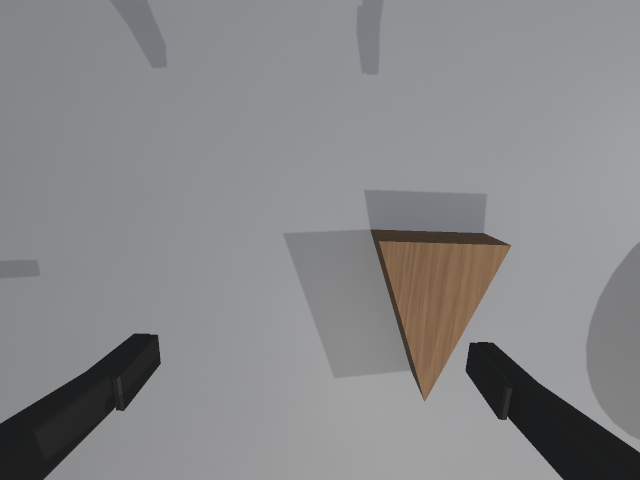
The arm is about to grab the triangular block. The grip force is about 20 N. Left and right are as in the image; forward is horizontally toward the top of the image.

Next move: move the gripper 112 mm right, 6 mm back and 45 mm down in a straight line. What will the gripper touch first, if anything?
Nothing
